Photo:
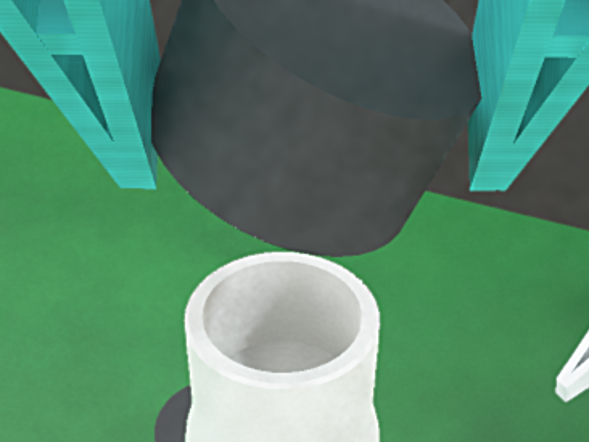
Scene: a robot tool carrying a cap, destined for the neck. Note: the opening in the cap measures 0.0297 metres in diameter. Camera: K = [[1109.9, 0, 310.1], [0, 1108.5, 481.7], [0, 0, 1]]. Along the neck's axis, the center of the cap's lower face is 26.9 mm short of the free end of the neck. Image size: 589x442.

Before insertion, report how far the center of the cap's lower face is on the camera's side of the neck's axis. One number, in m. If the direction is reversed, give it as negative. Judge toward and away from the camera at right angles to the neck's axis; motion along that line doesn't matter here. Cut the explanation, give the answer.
+0.0004
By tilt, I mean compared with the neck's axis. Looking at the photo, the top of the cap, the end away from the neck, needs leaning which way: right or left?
left
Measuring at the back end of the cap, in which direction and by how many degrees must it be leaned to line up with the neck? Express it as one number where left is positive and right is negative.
+22°
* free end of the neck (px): [282, 314]
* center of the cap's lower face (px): [281, 156]
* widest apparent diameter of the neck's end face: 187 px
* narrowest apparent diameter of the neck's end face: 130 px
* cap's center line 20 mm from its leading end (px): [348, 13]
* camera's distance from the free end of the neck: 15.9 cm
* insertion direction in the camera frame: [-0.02, 0.61, 0.79]
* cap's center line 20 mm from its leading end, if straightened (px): [280, 0]
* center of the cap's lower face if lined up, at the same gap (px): [281, 154]
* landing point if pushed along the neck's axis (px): [282, 316]
